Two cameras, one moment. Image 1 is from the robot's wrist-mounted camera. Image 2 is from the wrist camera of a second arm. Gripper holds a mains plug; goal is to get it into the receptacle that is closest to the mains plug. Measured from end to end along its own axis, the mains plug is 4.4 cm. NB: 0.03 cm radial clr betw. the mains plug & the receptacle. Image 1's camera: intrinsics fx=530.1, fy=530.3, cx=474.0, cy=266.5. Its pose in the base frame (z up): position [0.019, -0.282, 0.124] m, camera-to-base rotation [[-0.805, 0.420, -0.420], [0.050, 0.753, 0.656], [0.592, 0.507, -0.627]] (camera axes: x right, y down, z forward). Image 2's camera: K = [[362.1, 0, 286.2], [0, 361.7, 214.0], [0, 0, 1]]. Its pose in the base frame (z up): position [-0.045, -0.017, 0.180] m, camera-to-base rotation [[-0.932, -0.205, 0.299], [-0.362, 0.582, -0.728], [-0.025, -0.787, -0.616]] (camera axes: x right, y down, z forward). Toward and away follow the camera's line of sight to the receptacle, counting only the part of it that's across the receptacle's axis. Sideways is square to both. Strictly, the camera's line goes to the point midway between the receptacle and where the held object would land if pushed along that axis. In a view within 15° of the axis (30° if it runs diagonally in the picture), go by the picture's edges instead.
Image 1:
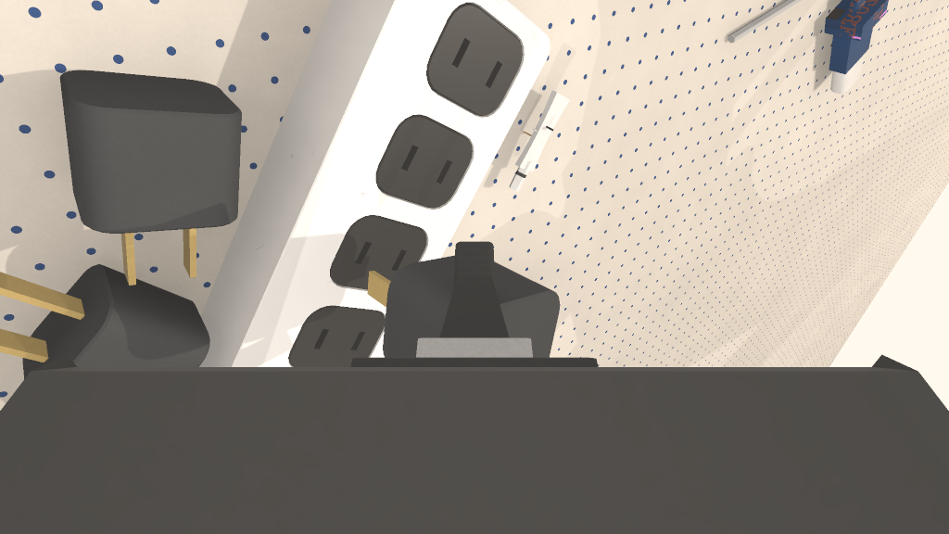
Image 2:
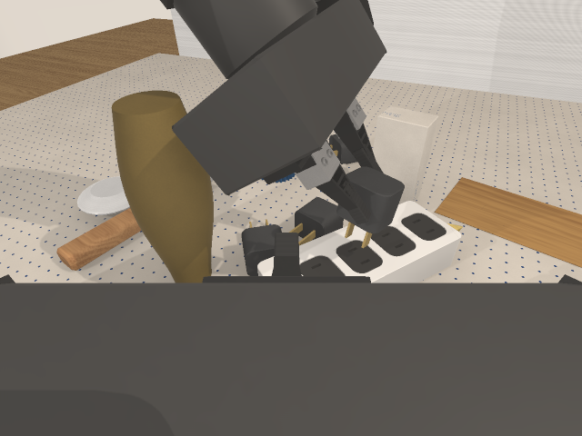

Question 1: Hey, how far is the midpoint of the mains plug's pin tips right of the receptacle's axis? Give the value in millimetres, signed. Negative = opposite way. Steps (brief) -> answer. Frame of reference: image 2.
Tip at [356, 241], receptacle at [358, 255]
Gap along the axis ≈ 10.6 mm
Pushed straight in, it lands at [354, 253]
Its miss has a component of 4.4 px left
Scale that way ≈ 1.58 px/mm
Offset = 4.4 / 1.58 = 2.8 mm
=> -2.8
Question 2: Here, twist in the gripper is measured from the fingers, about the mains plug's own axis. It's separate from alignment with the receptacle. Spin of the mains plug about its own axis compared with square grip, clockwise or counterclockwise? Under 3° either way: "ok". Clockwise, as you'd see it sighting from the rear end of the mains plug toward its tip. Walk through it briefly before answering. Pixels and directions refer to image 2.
Across its tip, its midline runs from [347, 235] to [365, 246]
Square in the fingers, that would run from [345, 237] to [367, 244]
So it's rolled about 20° clockwise
=> Clockwise
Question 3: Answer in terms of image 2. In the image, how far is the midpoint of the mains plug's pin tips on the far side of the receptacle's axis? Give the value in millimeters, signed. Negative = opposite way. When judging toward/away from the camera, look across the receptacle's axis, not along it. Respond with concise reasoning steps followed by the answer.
Image 2: tip at [356, 241], receptacle at [358, 255]
Image 1: tip at [390, 277], receptacle at [381, 256]
Let g be the gap along the axis, d the offset away from image 2's camera, and s the offset to the right in image 2
s ≈ -2.8 mm
In image 2 it looks 8.8 mm out along the axis: 0.72 g + 0.69 d + 0.01 s = 8.8
In image 1 it looks 5.5 mm out along the axis: 0.68 g - 0.7 d + 0.21 s = 5.5
Solving: g = 10.7 mm, d = 1.7 mm
=> 1.7
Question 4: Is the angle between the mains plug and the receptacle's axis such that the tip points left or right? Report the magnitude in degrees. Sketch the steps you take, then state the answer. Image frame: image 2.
Tip at [356, 241]
30 mm back along its center line: [368, 201]
If it were straight, that would be at [361, 202]
The difference has a component of 7.3 px right
At about 1.75 px/mm, that's 7.3 / 1.75 = 4.2 mm
Its rear end leans asin(4.2 / 30) = 8° that way, so its tip points left
=> Left, 8°
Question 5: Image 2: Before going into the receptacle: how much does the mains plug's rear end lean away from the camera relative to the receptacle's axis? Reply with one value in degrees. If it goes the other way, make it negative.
6
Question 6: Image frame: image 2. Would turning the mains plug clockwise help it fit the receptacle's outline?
Yes.
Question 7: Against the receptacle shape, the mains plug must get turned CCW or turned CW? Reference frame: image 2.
CW
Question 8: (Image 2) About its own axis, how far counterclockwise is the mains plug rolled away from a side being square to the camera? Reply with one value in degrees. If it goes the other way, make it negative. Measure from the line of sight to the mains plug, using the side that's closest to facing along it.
-23
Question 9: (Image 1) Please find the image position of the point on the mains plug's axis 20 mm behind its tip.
[438, 308]
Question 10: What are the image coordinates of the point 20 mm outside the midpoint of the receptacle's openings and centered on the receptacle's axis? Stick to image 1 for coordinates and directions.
[419, 295]
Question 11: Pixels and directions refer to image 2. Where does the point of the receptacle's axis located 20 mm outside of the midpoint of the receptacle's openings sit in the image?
[362, 232]
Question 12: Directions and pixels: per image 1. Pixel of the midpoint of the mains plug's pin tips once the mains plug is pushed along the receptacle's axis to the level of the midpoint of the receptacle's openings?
[371, 257]
